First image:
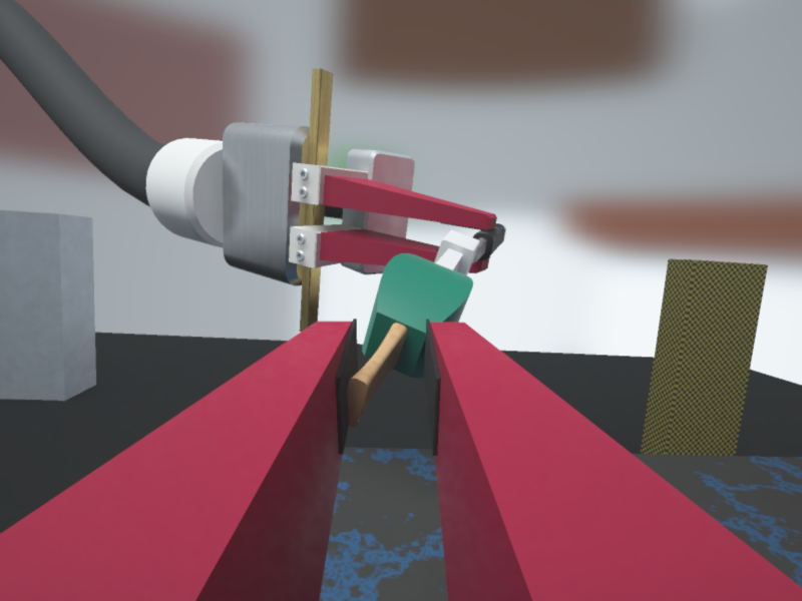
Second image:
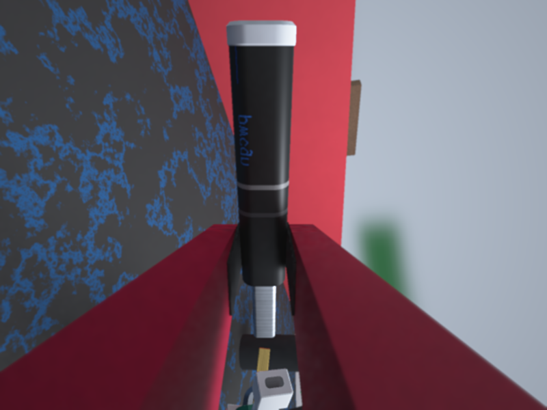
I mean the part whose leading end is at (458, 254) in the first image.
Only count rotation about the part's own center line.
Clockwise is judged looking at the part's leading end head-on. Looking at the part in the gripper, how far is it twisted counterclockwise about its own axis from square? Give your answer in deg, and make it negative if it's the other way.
15
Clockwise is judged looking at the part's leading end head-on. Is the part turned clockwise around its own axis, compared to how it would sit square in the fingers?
no
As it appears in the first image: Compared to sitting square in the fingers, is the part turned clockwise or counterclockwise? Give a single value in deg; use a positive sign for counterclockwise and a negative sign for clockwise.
-15
